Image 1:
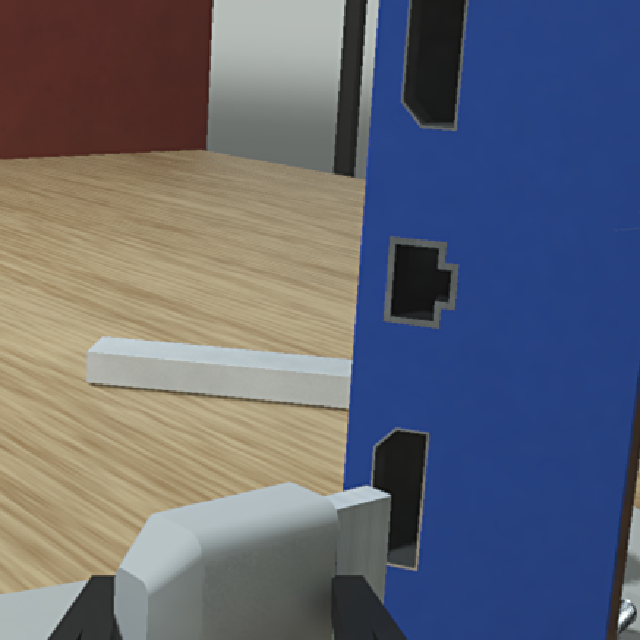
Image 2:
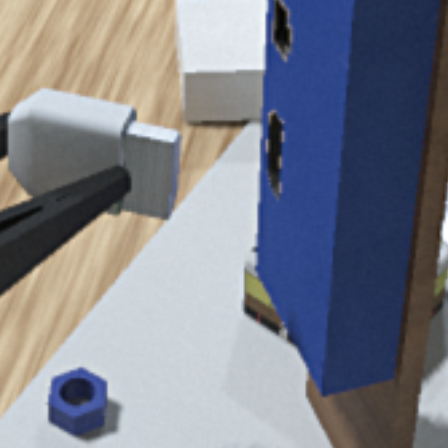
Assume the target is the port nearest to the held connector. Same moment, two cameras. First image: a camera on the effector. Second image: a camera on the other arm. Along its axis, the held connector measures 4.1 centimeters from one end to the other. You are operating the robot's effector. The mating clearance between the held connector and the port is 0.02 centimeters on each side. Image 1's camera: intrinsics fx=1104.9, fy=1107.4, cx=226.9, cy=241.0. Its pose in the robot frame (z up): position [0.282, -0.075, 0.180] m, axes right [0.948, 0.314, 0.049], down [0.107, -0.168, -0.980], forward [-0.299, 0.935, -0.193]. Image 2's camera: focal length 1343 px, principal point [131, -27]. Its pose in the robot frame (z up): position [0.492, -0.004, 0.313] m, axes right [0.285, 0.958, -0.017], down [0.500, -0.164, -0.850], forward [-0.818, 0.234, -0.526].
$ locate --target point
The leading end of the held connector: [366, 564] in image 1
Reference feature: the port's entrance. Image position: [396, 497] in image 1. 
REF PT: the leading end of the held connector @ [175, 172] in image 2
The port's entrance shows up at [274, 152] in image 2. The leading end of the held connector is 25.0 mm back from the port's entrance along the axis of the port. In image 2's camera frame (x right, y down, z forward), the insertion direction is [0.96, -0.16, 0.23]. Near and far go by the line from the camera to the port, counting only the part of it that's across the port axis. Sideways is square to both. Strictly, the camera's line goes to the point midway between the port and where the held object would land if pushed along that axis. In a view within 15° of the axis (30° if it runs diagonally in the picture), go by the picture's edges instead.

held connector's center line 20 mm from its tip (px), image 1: [261, 597]
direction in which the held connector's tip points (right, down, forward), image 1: [0.78, -0.04, 0.63]
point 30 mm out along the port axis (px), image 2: [155, 177]
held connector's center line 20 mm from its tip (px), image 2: [95, 155]
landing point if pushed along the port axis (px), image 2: [274, 152]
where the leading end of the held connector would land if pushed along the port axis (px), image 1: [396, 497]
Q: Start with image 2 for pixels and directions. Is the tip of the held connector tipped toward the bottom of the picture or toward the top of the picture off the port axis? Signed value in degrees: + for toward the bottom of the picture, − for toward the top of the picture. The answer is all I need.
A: 24
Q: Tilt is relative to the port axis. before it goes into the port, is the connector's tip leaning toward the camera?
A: yes
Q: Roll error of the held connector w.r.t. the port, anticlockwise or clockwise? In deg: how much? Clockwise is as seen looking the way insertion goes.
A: 3 degrees anticlockwise
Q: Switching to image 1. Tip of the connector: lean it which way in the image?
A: Left
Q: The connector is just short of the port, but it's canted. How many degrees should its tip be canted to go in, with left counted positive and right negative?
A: +32°
